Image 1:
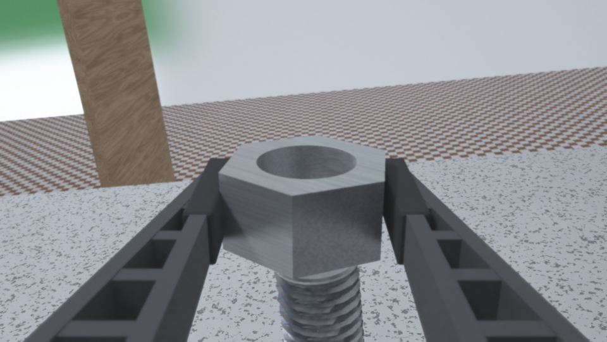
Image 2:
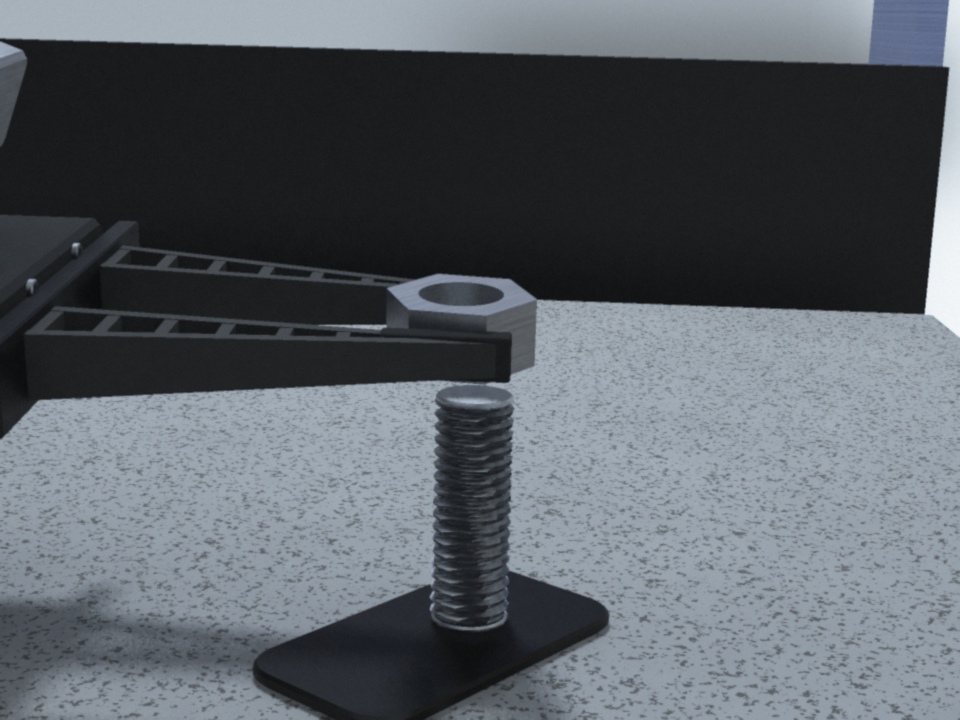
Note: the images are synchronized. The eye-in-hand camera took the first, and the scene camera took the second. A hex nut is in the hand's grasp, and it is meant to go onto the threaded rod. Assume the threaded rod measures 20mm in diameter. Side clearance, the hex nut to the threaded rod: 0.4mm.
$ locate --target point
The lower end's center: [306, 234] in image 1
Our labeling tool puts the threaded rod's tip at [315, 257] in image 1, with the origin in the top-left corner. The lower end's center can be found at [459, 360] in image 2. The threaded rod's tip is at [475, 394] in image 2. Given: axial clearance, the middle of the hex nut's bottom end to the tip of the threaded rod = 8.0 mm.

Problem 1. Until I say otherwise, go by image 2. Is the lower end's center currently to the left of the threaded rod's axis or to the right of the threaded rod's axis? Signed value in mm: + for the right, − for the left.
-4

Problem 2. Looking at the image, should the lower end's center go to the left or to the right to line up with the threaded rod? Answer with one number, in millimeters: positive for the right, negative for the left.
4

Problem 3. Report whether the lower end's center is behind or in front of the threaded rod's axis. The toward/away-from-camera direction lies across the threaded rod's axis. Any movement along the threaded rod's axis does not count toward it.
behind

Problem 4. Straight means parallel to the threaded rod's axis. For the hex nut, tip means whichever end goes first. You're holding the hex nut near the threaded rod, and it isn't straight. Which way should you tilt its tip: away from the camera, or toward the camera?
toward
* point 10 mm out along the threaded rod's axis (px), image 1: [311, 218]
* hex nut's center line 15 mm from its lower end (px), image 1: [306, 169]
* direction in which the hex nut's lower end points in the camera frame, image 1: [0.00, 0.94, 0.35]
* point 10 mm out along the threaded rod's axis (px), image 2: [476, 354]
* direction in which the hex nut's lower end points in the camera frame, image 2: [-0.02, 0.95, 0.32]
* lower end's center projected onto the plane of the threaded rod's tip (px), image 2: [459, 392]
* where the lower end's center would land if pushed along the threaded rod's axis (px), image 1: [310, 267]
